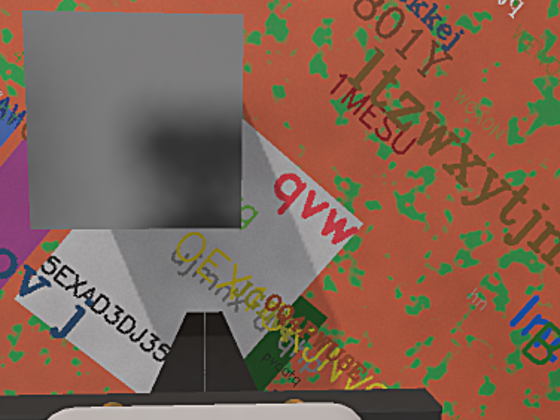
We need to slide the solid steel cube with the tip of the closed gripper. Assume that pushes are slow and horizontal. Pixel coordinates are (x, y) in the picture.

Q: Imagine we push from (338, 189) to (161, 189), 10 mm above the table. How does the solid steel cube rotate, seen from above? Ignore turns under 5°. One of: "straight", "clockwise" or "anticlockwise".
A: clockwise
